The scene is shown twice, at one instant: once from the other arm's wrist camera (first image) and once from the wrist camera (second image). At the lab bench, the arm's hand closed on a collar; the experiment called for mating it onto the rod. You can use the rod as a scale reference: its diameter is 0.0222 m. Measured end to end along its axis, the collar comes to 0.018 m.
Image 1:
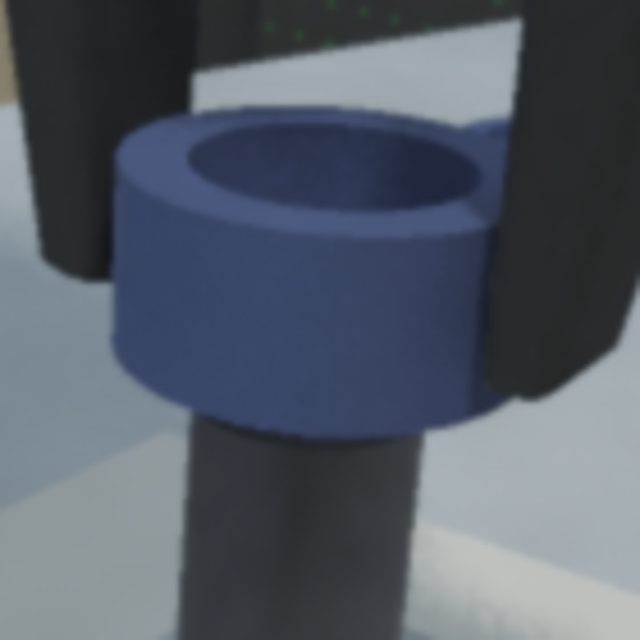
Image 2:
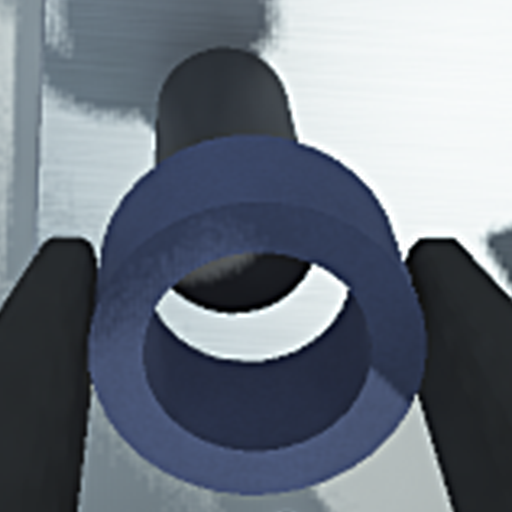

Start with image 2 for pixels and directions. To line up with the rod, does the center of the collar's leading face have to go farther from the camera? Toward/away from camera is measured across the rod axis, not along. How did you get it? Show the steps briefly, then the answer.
Image 2: leading end at [248, 272], rod at [234, 238]
Image 1: leading end at [320, 351], rod at [308, 401]
Let g be the gap along the axis, d the offset away from image 2's camera, and s the offset to the right in image 2
s ≈ 1.4 mm
In image 2 it looks 4.3 mm out along the axis: 0.47 g + 0.88 d - 0.01 s = 4.3
In image 1 it looks 4.6 mm out along the axis: 0.93 g - 0.35 d - 0.14 s = 4.6
Solving: g = 5.8 mm, d = 1.8 mm
So: no

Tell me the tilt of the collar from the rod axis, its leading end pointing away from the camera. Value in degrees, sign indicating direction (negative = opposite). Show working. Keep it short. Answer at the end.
If it were straight, the collar would be seen about 29° from end-on
It's seen about 31° from end-on
Its rear end leans 31 - 29 = 2° farther from the camera, so its leading end points closer to the camera
So: -2

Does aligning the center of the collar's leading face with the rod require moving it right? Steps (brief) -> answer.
Leading end at [248, 272], rod at [234, 238]
Gap along the axis ≈ 5.9 mm
Pushed straight on, it lands at [246, 250]
Its miss has a component of 10.7 px right
Scale that way ≈ 7.59 px/mm
Offset = 10.7 / 7.59 = 1.4 mm
So: no
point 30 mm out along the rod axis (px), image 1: [336, 85]
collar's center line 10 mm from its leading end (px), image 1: [328, 248]
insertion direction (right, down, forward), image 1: [-0.06, 0.91, 0.40]
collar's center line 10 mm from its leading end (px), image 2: [253, 316]
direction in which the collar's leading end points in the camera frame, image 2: [0.00, -0.30, 0.95]
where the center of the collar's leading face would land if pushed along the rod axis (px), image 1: [315, 411]
